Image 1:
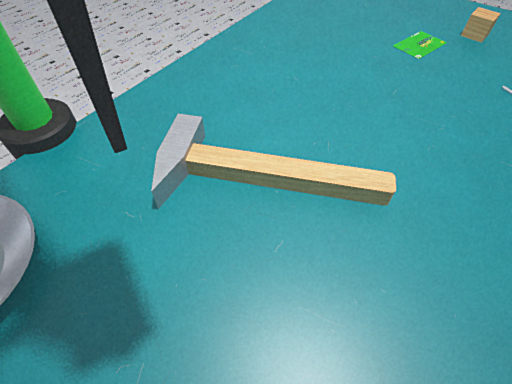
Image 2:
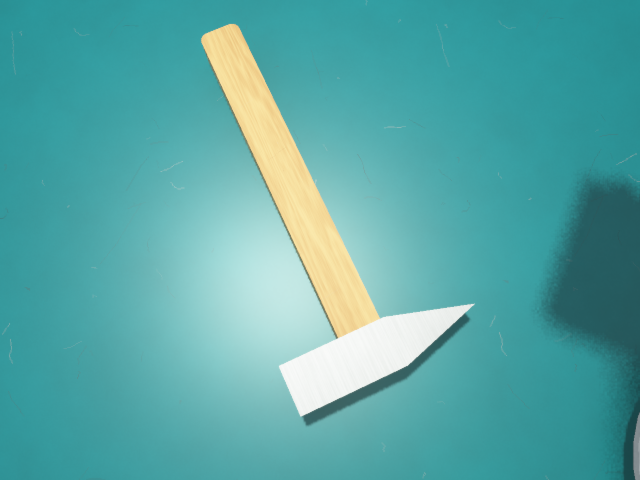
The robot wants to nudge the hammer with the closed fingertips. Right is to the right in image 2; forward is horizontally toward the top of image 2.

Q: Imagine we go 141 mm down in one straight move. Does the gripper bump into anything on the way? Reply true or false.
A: false
